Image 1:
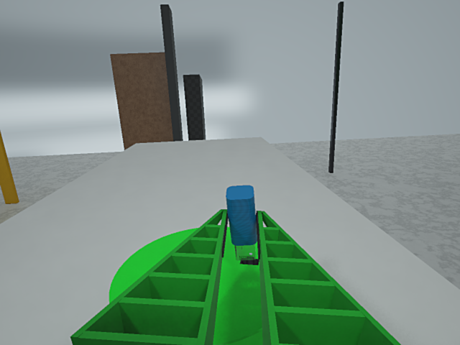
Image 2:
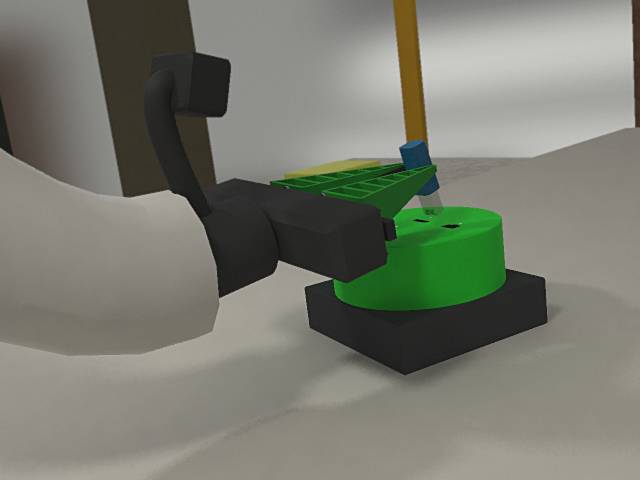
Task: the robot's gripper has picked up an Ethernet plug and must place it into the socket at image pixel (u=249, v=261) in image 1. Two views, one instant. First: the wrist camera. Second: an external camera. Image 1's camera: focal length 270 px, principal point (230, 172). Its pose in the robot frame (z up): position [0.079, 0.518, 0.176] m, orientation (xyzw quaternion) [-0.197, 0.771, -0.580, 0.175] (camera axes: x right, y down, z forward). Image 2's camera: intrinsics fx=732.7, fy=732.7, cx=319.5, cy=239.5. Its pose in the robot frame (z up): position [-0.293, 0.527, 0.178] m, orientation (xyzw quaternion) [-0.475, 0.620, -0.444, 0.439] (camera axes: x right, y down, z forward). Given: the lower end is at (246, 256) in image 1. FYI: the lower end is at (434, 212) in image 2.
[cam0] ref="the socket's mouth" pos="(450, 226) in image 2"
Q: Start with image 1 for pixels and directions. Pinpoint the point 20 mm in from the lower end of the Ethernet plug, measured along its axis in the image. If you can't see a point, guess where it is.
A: (243, 231)
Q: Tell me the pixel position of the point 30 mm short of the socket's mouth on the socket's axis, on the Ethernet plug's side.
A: (248, 219)
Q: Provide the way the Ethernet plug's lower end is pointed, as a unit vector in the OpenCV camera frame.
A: [0.10, 0.86, 0.50]
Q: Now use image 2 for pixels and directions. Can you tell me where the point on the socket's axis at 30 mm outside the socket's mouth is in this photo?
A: (446, 180)
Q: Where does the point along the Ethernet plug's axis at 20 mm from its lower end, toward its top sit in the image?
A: (424, 184)
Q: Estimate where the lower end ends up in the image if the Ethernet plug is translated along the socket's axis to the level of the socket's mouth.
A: (435, 230)
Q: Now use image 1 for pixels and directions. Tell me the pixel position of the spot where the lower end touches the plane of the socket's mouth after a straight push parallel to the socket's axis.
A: (246, 272)
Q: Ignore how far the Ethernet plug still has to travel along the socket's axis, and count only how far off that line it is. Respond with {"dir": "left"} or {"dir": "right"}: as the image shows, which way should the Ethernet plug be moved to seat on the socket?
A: {"dir": "right"}
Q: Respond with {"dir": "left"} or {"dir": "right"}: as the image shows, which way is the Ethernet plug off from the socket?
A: {"dir": "left"}
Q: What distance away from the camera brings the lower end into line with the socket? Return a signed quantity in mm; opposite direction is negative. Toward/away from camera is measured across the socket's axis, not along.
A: 11.3
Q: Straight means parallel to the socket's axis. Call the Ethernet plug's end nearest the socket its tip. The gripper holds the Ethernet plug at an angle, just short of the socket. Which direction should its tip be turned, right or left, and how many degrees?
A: Left, 3 degrees
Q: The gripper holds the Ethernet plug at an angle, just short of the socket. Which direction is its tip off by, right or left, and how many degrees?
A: Right, 3 degrees
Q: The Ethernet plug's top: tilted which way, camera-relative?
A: Toward the camera.
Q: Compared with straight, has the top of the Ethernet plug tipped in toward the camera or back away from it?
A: It has tipped 15 degrees in toward the camera.
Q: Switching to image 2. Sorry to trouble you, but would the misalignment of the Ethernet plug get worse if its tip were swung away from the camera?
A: Yes
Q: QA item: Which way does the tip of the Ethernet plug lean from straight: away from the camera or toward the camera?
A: The tip leans 9° away from the camera.
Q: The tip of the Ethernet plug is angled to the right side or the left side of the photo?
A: It is angled to the right side.
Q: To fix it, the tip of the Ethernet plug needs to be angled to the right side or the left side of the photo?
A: It needs to be angled to the left side.
